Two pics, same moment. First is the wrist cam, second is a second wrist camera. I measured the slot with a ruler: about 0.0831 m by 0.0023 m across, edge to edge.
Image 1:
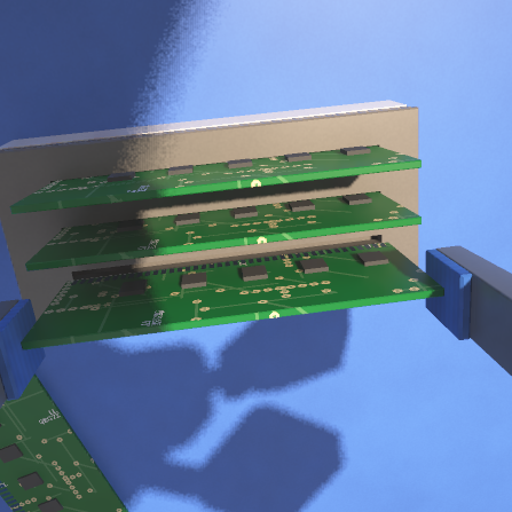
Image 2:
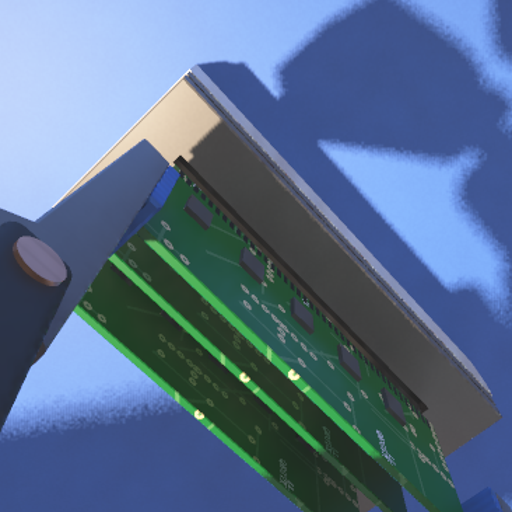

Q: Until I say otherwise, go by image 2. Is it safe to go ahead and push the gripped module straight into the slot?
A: Yes. It's lined up and straight, so push it straight in.
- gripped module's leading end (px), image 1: [230, 264]
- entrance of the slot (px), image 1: [229, 257]
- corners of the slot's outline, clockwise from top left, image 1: [76, 271], [377, 235], [377, 243], [78, 279]
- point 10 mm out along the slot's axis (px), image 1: [230, 268]
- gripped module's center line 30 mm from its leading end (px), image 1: [236, 306]
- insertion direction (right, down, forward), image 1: [-0.10, -0.35, 0.93]
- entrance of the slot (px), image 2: [310, 294]
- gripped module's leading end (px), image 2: [311, 307]
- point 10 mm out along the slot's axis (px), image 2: [312, 314]
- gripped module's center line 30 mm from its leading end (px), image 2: [319, 381]
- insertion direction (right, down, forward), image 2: [0.00, -0.39, 0.92]
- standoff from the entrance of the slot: 6.6 mm
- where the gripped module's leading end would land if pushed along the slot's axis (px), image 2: [310, 294]
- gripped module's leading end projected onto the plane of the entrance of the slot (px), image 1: [229, 257]
